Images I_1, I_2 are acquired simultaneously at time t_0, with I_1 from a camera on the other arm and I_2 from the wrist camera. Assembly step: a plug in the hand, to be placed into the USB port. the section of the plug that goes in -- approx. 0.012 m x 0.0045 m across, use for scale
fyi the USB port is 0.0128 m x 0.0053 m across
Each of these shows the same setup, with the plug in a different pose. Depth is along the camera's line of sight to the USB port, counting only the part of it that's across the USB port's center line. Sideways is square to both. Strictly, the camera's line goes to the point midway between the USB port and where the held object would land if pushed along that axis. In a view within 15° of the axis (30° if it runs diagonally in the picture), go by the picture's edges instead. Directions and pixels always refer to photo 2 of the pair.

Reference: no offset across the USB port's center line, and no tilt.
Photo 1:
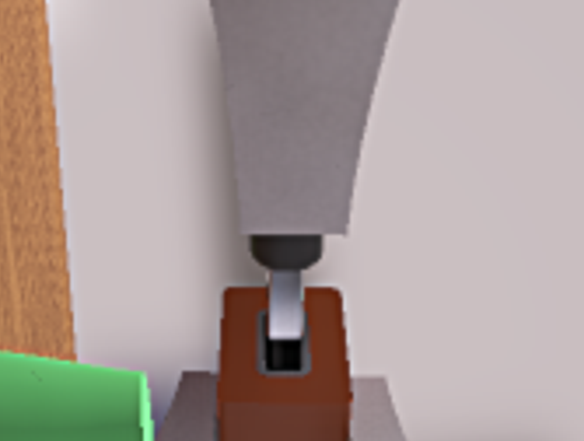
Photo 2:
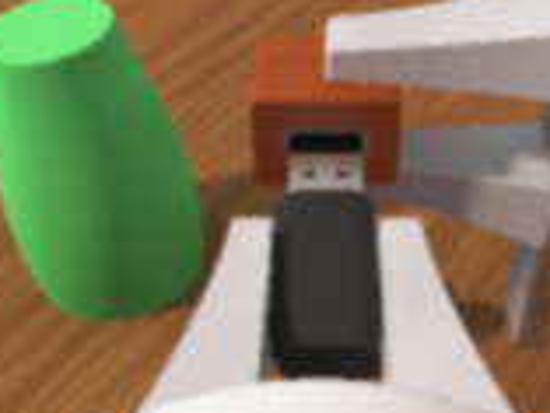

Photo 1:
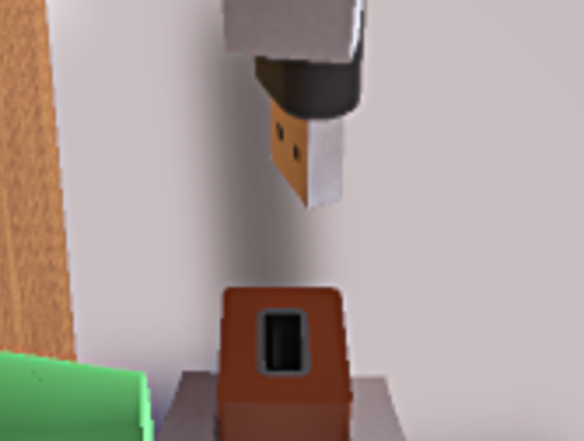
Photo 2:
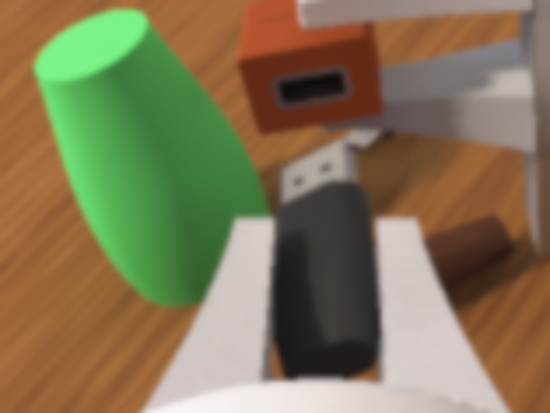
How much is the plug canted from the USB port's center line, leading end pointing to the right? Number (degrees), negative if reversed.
-3

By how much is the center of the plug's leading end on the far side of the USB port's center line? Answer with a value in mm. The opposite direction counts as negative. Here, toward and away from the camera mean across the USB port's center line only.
-2.5

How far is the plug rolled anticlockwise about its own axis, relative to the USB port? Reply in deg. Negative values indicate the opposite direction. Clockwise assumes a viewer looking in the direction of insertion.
20

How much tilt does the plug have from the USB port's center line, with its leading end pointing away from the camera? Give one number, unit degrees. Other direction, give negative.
-1

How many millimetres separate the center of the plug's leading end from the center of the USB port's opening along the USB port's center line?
27.1 mm

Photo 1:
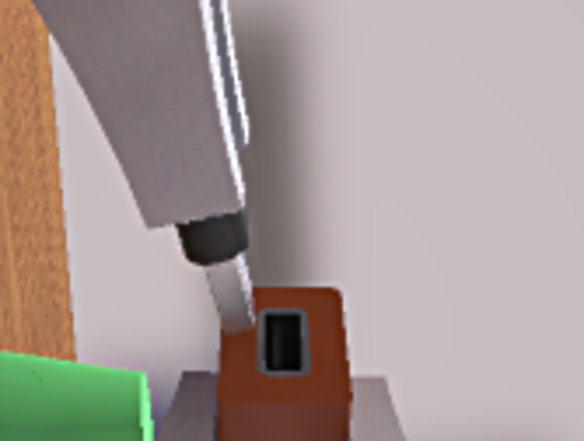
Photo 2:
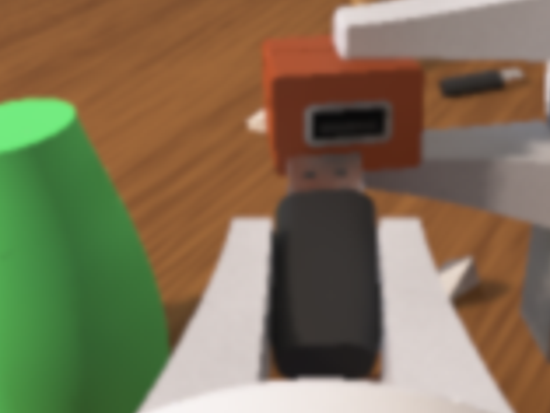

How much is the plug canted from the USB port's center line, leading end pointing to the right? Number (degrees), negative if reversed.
12

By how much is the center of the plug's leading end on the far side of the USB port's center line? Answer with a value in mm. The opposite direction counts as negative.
4.7

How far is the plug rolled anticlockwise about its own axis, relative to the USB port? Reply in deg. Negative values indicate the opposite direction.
5

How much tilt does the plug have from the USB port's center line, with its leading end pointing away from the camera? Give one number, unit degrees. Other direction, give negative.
-11

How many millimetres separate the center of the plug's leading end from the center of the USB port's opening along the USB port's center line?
1.9 mm

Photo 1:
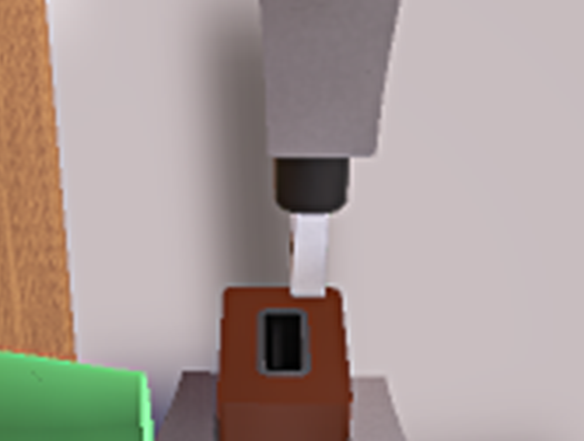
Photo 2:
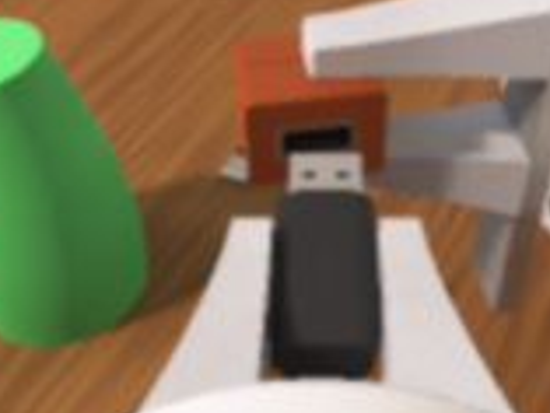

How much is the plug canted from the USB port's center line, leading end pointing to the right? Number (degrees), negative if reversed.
10

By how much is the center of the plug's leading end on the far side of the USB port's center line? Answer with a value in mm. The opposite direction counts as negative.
-2.9

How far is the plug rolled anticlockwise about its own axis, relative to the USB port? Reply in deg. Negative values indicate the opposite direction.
0

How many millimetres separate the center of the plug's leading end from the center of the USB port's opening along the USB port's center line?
11.0 mm

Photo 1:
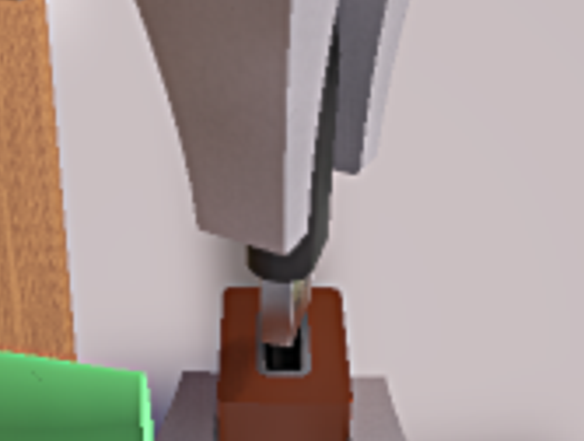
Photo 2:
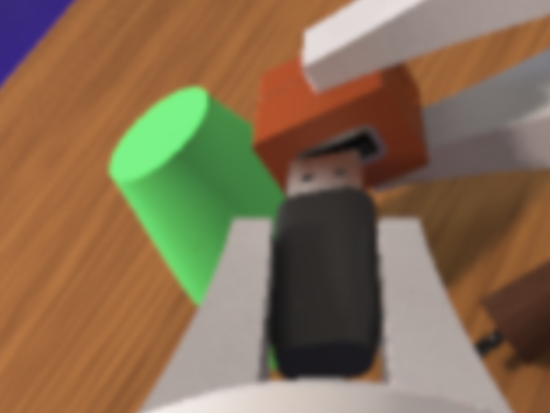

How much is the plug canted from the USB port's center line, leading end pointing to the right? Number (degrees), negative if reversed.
0

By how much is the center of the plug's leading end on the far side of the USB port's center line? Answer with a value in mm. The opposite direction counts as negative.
0.8

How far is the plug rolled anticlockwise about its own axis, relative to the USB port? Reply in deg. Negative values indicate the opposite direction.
-17

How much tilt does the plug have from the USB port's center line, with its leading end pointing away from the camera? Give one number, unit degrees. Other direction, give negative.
0

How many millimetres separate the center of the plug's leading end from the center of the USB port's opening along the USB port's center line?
1.8 mm
